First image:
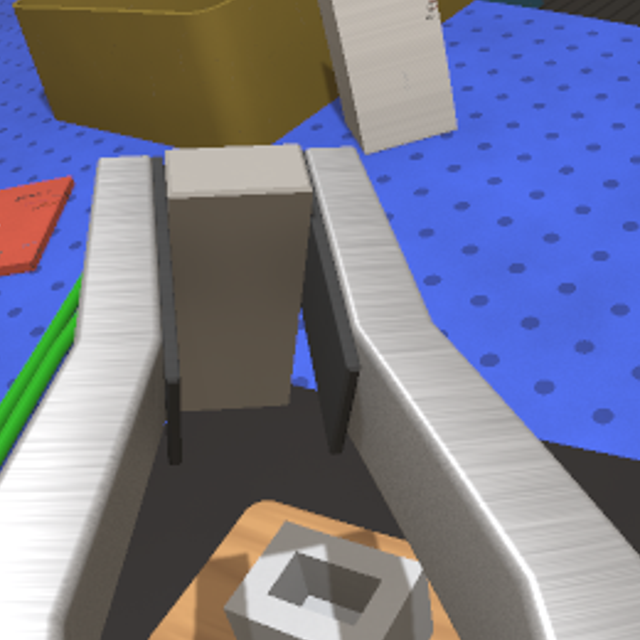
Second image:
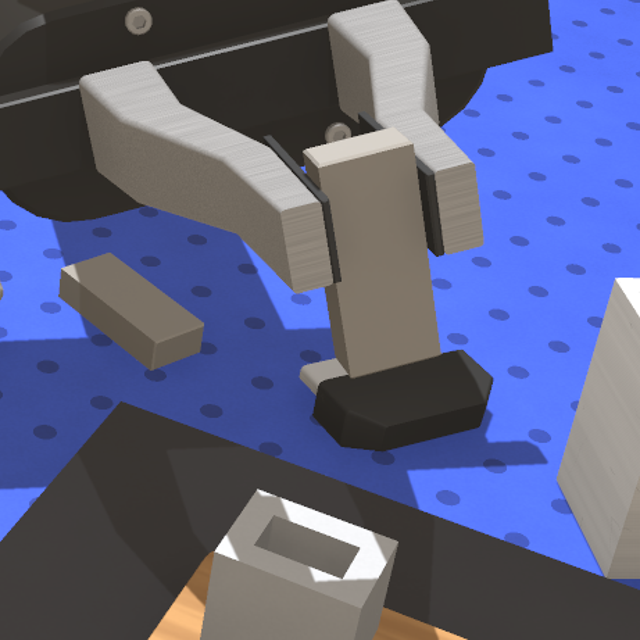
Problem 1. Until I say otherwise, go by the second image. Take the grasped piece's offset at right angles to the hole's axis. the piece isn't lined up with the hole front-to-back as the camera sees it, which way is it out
forward, toward the camera
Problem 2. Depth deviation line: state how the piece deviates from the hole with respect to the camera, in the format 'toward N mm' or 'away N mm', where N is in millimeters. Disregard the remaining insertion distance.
toward 2 mm
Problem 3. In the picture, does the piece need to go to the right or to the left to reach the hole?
It needs to go to the left.
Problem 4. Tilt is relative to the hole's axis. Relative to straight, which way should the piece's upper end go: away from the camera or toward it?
Its upper end should go toward the camera.
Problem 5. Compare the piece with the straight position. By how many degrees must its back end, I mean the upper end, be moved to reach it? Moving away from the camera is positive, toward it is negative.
-4.7°
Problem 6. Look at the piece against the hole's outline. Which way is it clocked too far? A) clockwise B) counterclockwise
B
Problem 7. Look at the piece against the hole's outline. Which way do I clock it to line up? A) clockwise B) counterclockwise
A
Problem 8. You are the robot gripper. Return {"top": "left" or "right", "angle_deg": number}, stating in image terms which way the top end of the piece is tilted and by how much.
{"top": "left", "angle_deg": 17.8}
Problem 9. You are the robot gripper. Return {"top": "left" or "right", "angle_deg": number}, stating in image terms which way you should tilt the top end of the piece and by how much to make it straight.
{"top": "right", "angle_deg": 17.8}
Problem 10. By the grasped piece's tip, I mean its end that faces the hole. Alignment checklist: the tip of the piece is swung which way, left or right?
right
